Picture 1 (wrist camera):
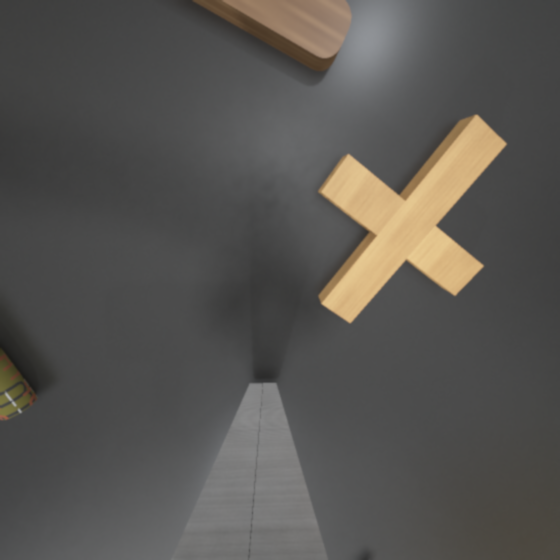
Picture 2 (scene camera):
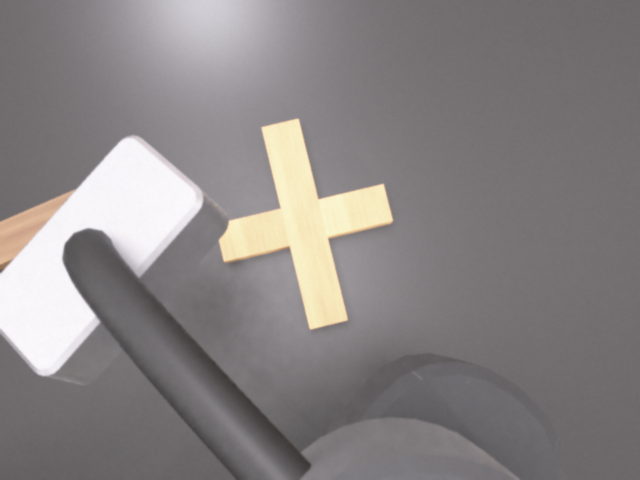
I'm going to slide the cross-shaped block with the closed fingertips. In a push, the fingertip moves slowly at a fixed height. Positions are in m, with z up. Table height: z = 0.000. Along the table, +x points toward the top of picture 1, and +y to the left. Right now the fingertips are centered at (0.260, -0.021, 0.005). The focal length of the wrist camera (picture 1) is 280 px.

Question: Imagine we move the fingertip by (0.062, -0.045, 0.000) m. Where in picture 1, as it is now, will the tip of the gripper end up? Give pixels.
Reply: (356, 283)

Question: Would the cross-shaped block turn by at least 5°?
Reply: No.
